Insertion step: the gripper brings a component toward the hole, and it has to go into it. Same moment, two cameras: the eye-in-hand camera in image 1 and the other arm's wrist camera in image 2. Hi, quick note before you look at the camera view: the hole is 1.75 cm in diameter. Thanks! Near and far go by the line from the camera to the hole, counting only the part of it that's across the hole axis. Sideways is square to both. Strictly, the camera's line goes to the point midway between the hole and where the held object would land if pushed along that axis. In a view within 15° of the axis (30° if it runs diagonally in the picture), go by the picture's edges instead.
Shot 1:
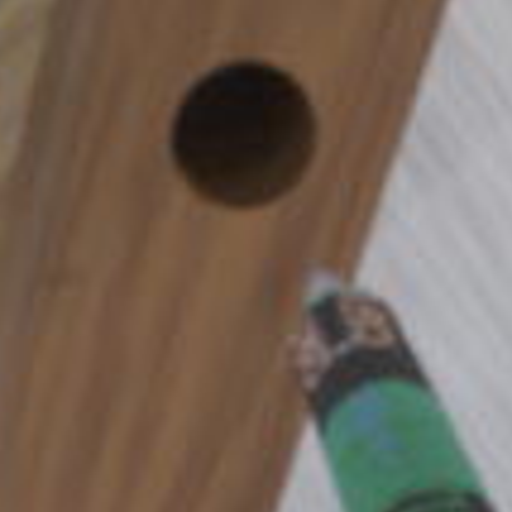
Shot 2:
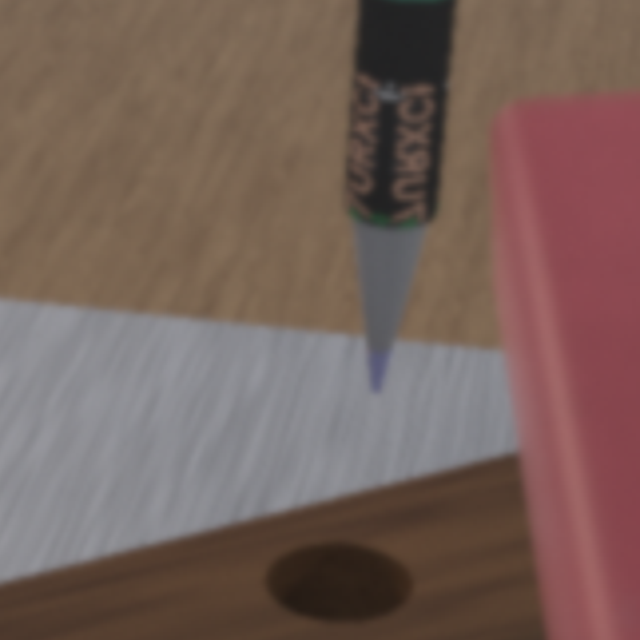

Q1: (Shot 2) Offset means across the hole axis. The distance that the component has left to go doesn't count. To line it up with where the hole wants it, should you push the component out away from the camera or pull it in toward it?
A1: Pull in
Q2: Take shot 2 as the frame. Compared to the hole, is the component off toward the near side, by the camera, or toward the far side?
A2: Toward the far side, 12.4 mm.
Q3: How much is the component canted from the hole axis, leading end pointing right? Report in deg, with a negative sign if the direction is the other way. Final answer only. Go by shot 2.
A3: -1.3
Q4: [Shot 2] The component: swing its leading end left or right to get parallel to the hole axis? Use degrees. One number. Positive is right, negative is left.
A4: +1.3
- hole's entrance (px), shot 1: [243, 136]
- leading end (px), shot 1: [317, 275]
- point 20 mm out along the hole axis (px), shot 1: [267, 178]
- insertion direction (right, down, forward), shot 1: [-0.03, -0.48, 0.87]
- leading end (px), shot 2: [376, 390]
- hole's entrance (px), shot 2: [339, 581]
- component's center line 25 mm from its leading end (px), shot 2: [391, 204]
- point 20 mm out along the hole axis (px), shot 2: [346, 432]
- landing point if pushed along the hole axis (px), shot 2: [369, 528]
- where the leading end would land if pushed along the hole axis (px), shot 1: [291, 229]
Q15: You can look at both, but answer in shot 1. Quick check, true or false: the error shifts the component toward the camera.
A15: False
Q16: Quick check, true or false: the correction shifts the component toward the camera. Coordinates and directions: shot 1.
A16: True
